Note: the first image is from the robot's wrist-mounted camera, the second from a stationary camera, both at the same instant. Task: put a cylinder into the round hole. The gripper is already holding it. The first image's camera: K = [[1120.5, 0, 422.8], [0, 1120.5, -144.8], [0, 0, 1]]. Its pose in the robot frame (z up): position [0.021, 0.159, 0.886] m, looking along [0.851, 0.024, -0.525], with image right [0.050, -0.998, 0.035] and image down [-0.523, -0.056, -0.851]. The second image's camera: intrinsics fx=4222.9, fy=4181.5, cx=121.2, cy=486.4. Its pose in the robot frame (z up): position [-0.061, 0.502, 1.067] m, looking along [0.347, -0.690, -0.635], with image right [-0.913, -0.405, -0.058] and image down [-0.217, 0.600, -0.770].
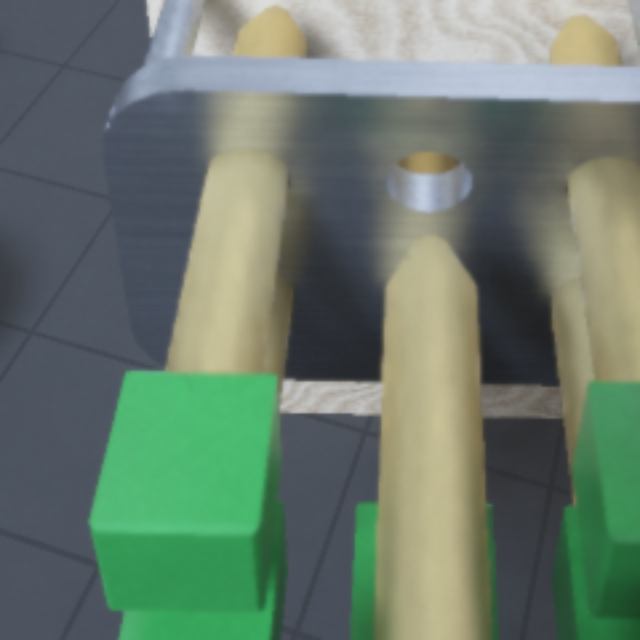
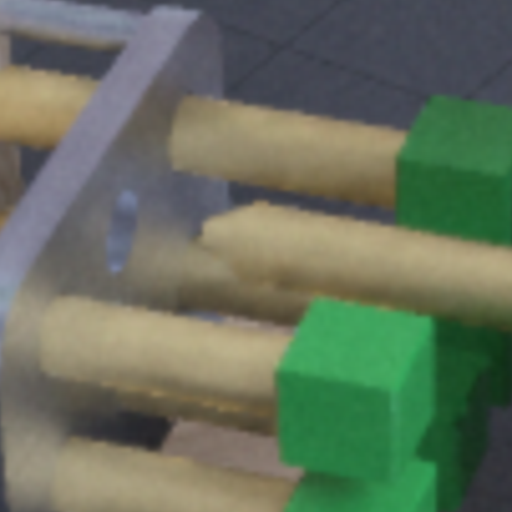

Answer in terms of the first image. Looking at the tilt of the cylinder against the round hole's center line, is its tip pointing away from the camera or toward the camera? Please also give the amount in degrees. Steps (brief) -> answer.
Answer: Tip at [430, 247]
30 mm back along its center line: [432, 559]
If it were straight, that would be at [433, 557]
The difference has a component of 1.6 px away from the camera
At about 6.55 px/mm, that's 1.6 / 6.55 = 0.2 mm
Its tail end leans asin(0.2 / 30) = 0° that way
=> 0°
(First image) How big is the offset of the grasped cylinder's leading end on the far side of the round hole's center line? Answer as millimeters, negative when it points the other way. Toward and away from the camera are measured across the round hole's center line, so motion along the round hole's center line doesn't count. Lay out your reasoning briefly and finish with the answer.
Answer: The first image: tip at [430, 247], round hole at [428, 182]
The second image: tip at [206, 234], round hole at [121, 231]
Let g be the gap along the axis, d the offset away from the first image's camera, and s the offset to the right in the first image
s ≈ 0.2 mm
In the first image it looks 6.4 mm out along the axis: 0.74 g + 0.67 d = 6.4
In the second image it looks -1.3 mm across the axis (down is positive): 0.76 d - 0.65 s = -1.3
Solving: g = 10.0 mm, d = -1.5 mm
=> -1.5
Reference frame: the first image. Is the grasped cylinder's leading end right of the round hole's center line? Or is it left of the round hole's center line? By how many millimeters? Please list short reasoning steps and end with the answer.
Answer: Tip at [430, 247], round hole at [428, 182]
Gap along the axis ≈ 10.1 mm
Pushed straight in, it lands at [430, 172]
Its miss has a component of 1.7 px right
Scale that way ≈ 9.06 px/mm
Offset = 1.7 / 9.06 = 0.2 mm
=> Right, 0.2 mm
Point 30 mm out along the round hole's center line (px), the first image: [430, 445]
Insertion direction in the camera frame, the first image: [0.00, -0.52, 0.85]
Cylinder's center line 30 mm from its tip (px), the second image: [466, 282]
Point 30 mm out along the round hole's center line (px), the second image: [377, 276]
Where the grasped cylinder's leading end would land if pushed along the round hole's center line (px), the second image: [121, 219]
